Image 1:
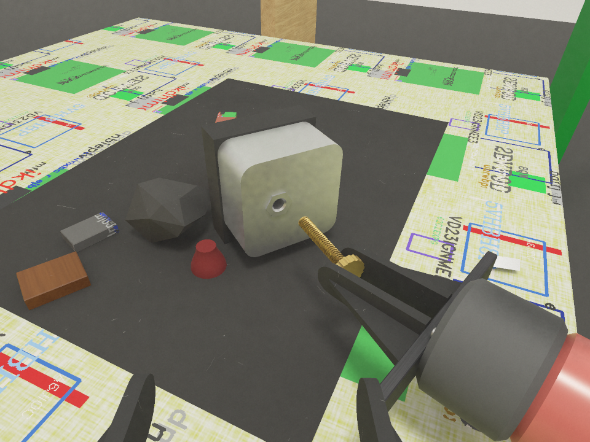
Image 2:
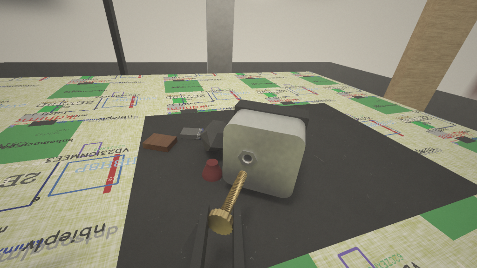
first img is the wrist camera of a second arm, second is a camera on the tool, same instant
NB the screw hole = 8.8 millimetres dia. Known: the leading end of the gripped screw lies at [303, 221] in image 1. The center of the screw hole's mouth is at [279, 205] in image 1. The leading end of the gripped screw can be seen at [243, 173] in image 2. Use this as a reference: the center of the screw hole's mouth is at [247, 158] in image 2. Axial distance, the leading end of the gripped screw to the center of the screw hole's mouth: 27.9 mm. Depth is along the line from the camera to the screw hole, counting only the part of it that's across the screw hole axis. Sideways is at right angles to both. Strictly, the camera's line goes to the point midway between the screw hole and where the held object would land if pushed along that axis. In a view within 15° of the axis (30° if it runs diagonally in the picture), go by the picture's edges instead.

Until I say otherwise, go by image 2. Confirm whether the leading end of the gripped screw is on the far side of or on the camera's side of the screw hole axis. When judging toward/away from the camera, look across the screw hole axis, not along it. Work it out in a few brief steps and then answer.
Image 2: leading end at [243, 173], screw hole at [247, 158]
Image 1: leading end at [303, 221], screw hole at [279, 205]
Let g be the gap along the axis, d the offset away from image 2's camera, and s the offset to the right in image 2
s ≈ 1.9 mm
In image 2 it looks 13.8 mm out along the axis: 0.62 g + 0.78 d - 0.01 s = 13.8
In image 1 it looks 4.6 mm across the axis (right is positive): -0.72 d + 0.69 s = 4.6
Solving: g = 28.0 mm, d = -4.6 mm
=> camera's side
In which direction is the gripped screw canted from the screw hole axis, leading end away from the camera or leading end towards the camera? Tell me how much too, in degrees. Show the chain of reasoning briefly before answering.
If it were straight, the gripped screw would be seen about 43° from end-on
It's seen about 42° from end-on
Its back end leans 43 - 42 = 1° towards the camera, so its leading end points away from the camera
=> away, 1°
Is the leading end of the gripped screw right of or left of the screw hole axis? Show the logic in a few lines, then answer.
Leading end at [243, 173], screw hole at [247, 158]
Gap along the axis ≈ 27.9 mm
Pushed straight in, it lands at [250, 156]
Its miss has a component of 1.9 px right
Scale that way ≈ 0.97 px/mm
Offset = 1.9 / 0.97 = 2.0 mm
=> right
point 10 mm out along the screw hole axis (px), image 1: [286, 212]
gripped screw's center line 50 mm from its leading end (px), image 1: [345, 267]
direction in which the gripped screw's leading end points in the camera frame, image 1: [-0.48, -0.54, 0.69]
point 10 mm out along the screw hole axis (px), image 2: [244, 164]
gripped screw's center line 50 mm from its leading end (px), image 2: [222, 218]
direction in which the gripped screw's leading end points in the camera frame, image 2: [0.31, -0.45, 0.84]
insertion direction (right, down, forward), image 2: [0.29, -0.46, 0.84]
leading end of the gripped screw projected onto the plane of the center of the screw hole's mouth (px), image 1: [283, 199]
